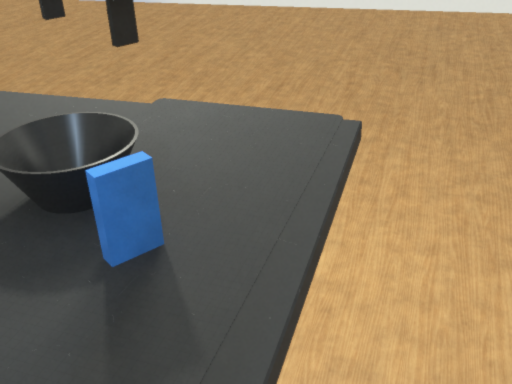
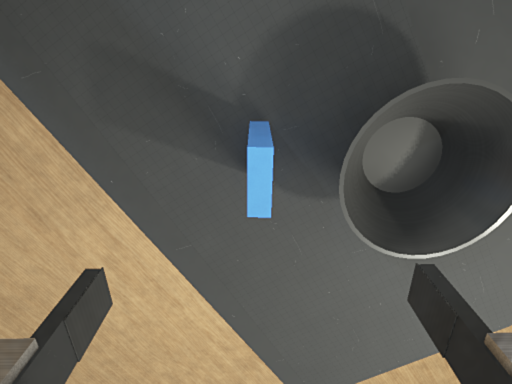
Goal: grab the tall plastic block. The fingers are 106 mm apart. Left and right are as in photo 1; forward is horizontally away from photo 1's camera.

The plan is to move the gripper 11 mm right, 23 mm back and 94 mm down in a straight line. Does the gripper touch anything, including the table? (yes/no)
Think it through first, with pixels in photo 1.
Path of the gripper's tip: (86, 29) to (115, 161)
Height above the table: 199 mm to 105 mm
Nothing is in the way.
Answer: no
